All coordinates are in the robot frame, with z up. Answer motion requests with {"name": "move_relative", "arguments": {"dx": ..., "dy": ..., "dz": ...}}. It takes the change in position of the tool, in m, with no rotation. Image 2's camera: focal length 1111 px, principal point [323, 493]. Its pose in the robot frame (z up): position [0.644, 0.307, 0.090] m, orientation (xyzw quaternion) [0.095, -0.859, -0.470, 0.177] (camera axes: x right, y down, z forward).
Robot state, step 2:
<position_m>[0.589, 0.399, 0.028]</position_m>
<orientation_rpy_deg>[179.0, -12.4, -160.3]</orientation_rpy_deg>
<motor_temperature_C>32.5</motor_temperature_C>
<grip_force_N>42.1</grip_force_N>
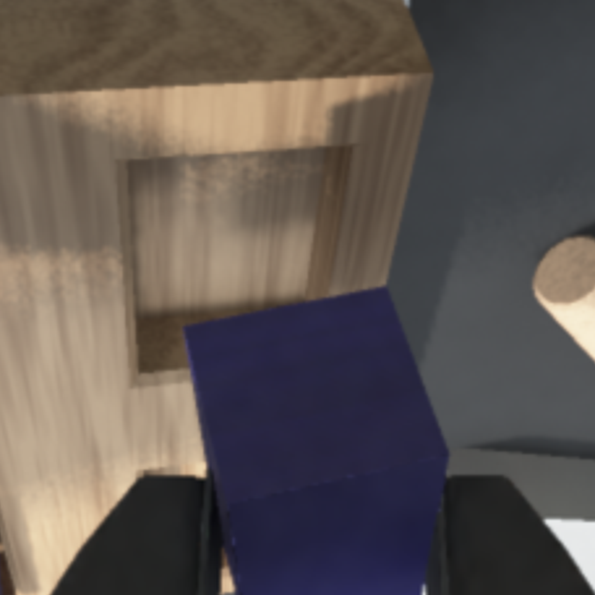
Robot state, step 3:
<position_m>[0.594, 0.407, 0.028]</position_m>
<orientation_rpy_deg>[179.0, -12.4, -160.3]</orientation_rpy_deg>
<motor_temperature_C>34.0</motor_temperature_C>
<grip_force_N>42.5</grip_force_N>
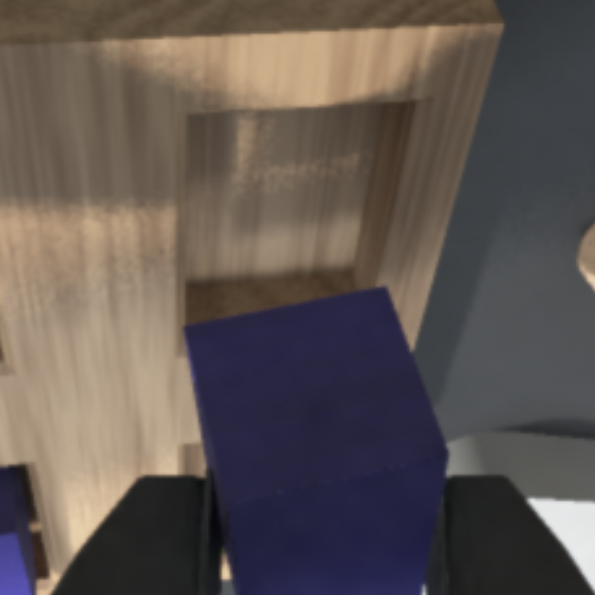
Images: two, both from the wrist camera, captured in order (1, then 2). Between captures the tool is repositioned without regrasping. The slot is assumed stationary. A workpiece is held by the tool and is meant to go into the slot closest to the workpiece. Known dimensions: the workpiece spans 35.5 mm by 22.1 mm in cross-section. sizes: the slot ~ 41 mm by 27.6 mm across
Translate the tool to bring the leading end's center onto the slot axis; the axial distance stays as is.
{"name": "move_relative", "arguments": {"dx": -0.005, "dy": -0.001, "dz": 0.000}}

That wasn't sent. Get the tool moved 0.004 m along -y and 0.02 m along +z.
{"name": "move_relative", "arguments": {"dx": 0.000, "dy": -0.004, "dz": 0.020}}
